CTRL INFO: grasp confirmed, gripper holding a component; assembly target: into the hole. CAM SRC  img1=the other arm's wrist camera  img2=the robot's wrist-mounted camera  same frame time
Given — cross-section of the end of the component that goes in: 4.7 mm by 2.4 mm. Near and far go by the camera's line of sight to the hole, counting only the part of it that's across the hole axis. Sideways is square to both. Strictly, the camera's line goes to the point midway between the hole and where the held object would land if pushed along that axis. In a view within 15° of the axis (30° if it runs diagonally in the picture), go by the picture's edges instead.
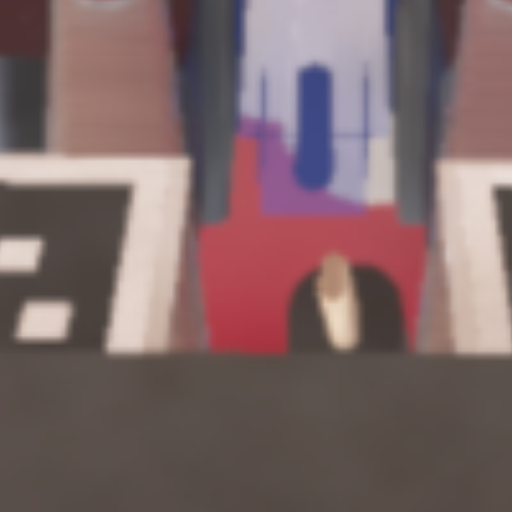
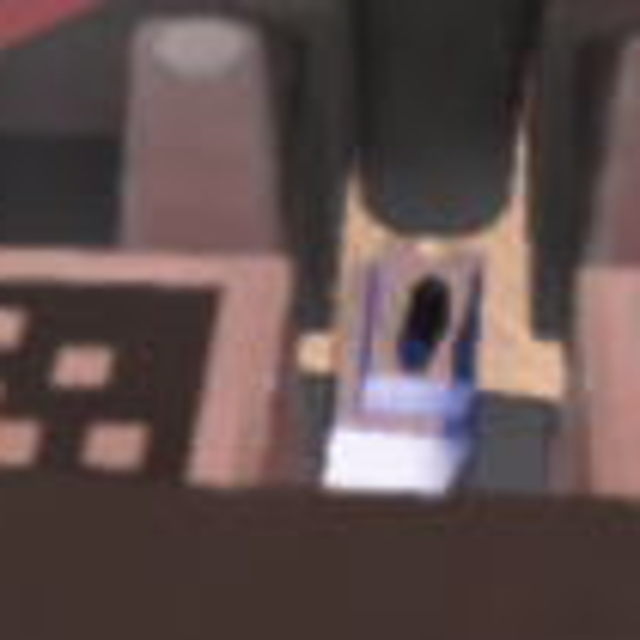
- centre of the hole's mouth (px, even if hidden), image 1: (313, 162)
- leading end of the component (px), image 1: (333, 277)
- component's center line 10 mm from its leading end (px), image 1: (345, 326)
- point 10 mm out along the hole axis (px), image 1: (312, 238)
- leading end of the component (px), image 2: (434, 228)
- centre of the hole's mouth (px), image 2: (429, 310)
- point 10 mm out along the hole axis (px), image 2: (446, 272)
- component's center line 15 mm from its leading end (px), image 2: (437, 119)
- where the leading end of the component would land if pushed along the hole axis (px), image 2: (406, 295)
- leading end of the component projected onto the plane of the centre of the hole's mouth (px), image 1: (336, 153)
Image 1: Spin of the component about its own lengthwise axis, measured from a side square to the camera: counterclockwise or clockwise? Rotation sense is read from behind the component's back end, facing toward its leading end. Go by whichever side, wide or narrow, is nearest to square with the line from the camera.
counterclockwise
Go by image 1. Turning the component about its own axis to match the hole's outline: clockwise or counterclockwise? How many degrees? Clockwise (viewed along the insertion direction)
2 deg clockwise
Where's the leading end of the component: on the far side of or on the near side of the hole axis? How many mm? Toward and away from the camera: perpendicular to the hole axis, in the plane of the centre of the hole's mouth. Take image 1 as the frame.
1.0 mm to the far side
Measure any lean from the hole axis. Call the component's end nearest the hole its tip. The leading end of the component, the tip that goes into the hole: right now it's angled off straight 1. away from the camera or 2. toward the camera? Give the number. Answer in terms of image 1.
2
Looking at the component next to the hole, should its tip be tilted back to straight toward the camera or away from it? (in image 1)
Its tip should be tilted back away from the camera.
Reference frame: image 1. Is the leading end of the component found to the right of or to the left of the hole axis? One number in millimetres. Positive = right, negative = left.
2.0
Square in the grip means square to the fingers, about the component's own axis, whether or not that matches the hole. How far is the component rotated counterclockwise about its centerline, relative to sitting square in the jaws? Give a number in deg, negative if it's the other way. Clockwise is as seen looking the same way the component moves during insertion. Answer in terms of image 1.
0
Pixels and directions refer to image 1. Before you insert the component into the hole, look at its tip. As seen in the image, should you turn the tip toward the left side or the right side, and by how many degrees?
The right side, 7 degrees
